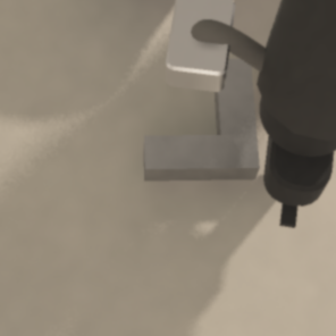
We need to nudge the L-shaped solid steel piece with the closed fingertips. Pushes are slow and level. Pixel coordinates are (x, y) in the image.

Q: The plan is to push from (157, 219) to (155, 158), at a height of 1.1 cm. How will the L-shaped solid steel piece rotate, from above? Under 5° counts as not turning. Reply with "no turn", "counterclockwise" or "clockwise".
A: clockwise
